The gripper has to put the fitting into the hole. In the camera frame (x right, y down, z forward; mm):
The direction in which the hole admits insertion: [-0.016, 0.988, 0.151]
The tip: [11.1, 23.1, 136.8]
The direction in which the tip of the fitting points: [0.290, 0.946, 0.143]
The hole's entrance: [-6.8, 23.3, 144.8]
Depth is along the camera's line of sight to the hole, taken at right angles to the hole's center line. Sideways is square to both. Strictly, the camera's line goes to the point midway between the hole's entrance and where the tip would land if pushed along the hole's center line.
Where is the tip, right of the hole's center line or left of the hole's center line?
right

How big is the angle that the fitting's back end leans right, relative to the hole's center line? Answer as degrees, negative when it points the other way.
-17.8

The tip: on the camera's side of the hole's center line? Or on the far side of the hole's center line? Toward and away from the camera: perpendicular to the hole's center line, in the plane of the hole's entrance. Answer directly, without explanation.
camera's side
